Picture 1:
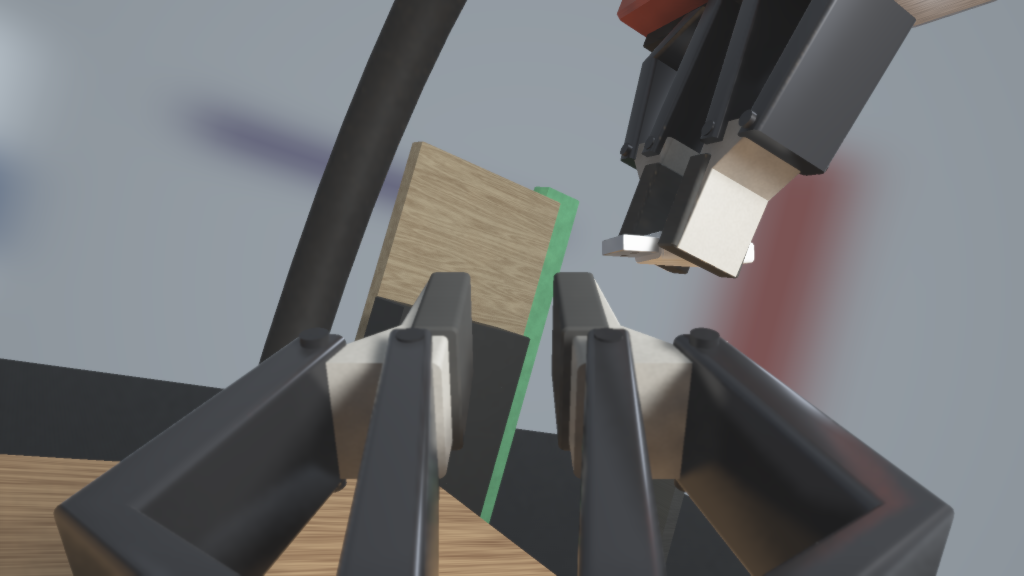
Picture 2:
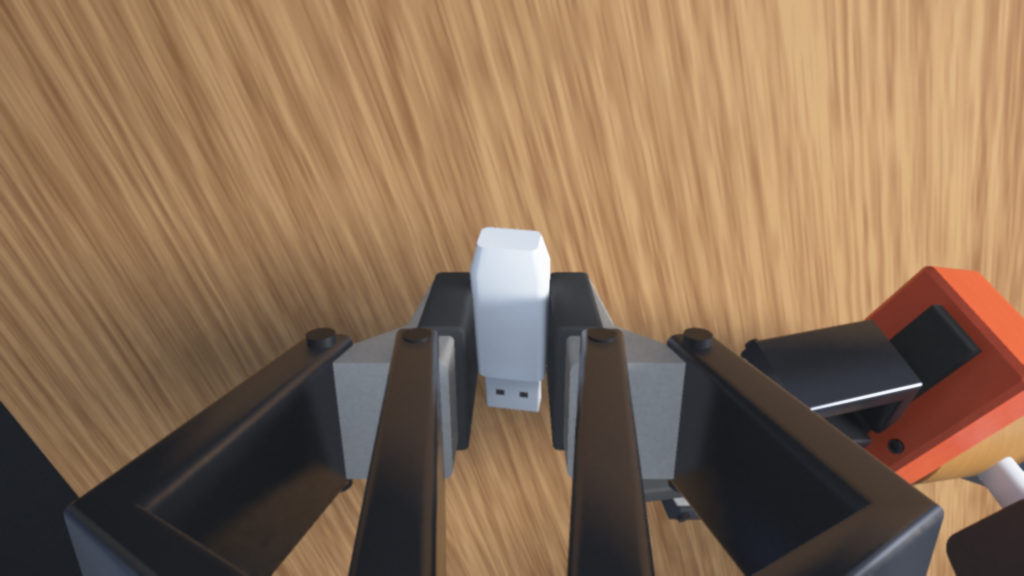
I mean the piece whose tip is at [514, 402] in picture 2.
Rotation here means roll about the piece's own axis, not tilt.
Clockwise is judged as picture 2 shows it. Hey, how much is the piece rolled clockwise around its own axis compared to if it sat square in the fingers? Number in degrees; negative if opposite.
+9
